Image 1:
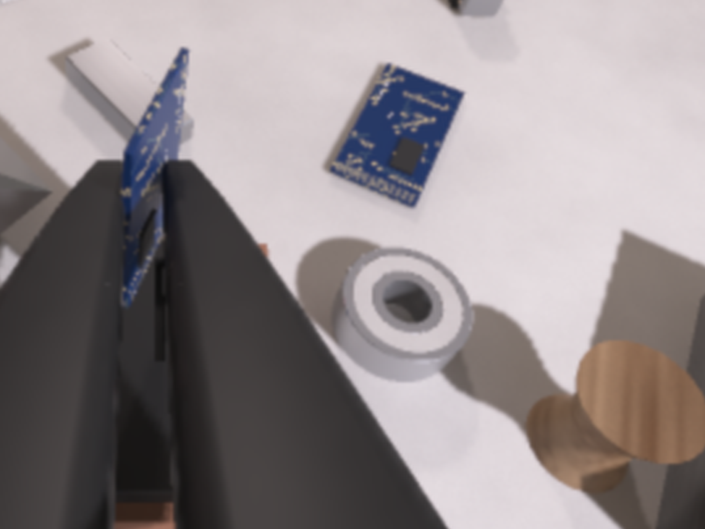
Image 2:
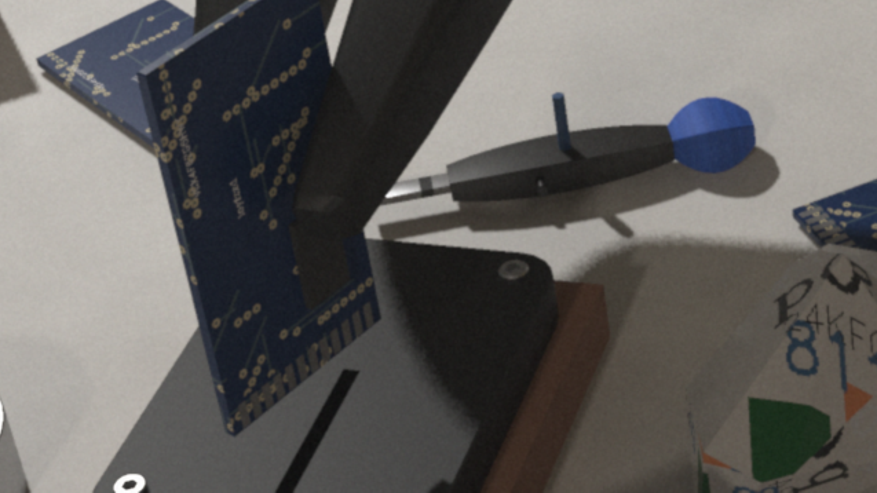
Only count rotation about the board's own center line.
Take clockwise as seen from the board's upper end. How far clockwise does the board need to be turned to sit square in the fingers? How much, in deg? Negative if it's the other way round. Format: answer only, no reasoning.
-22.3

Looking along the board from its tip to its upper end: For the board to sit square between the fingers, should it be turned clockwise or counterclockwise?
Clockwise
